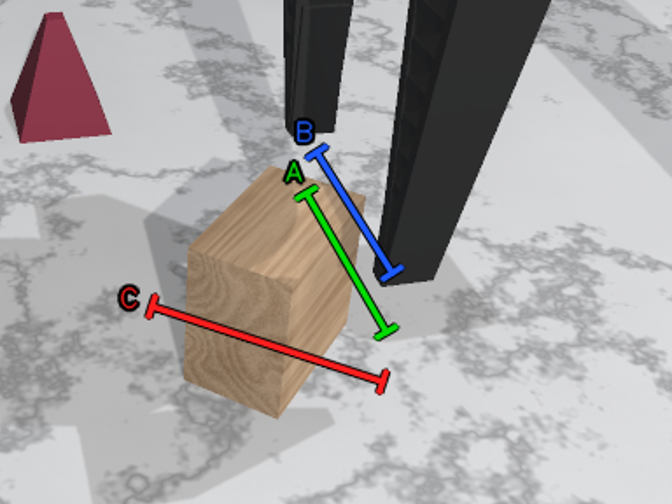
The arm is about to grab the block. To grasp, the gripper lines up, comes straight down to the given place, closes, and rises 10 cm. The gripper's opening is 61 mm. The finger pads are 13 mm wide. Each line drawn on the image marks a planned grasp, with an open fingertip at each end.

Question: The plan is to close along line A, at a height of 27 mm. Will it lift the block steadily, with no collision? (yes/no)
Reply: no
